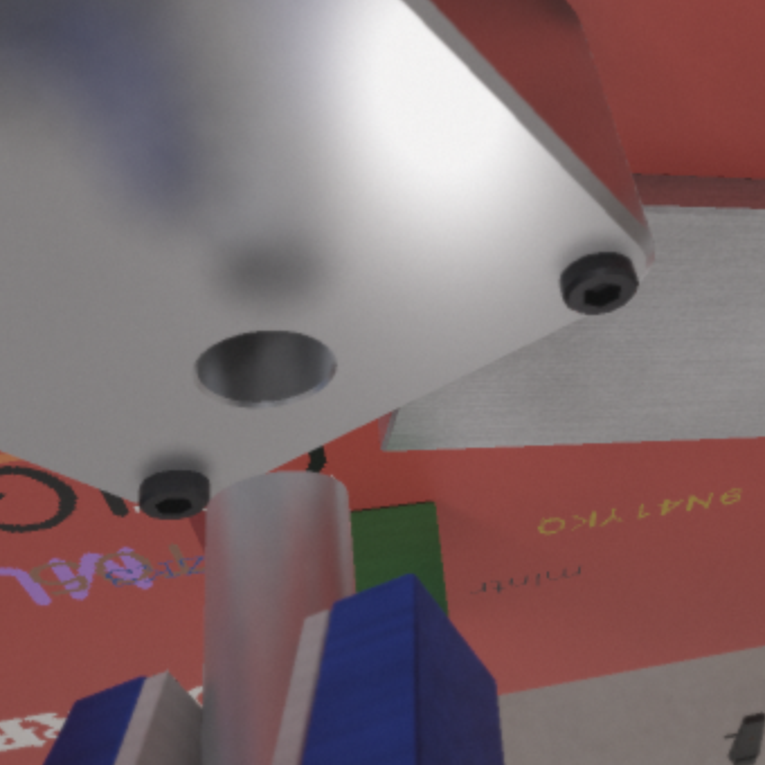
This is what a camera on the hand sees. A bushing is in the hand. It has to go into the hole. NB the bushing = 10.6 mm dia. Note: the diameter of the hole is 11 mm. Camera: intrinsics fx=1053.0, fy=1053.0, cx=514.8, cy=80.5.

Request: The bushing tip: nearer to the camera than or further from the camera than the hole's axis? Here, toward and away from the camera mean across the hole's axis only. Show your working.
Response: Tip at [278, 505], hole at [265, 370]
Gap along the axis ≈ 11.0 mm
Pushed straight in, it lands at [277, 378]
Its miss has a component of 8.4 px further from the camera
Scale that way ≈ 6.53 px/mm
Offset = 8.4 / 6.53 = 1.3 mm
Final answer: Further
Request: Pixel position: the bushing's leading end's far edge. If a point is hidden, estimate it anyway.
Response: [278, 535]
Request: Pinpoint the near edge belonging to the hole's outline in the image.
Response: [265, 333]
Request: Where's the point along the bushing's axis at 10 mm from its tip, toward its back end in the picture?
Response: [282, 643]
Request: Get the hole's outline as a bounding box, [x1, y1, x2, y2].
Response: [196, 333, 332, 405]
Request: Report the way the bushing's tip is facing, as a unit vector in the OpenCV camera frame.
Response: [-0.19, -0.68, 0.70]
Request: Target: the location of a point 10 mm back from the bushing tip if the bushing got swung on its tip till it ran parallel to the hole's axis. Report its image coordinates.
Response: [279, 644]
